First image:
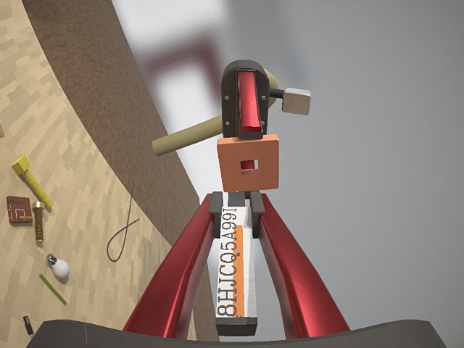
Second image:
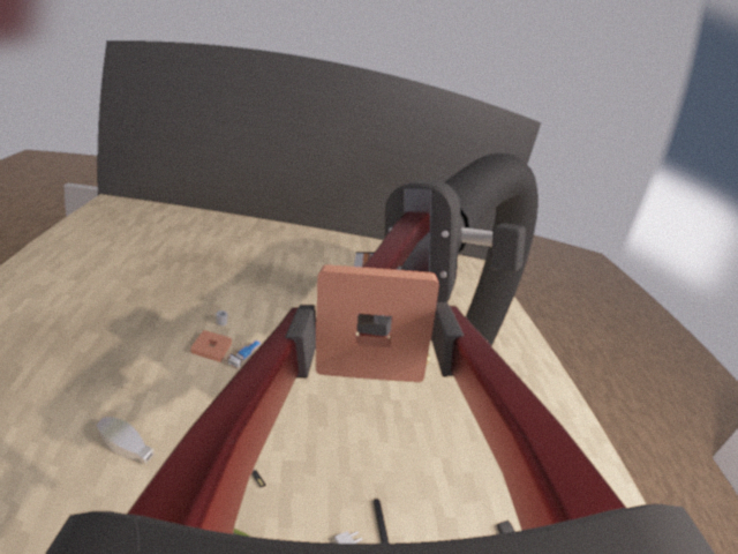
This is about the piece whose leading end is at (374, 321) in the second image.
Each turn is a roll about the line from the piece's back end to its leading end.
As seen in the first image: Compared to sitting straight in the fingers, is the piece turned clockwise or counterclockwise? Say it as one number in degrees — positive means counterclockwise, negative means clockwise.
5.1

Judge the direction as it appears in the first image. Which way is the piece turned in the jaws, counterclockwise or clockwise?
counterclockwise

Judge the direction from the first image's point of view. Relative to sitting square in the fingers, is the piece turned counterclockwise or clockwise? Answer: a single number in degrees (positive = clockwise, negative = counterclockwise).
-5.1

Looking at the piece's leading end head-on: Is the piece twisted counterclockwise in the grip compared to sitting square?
yes
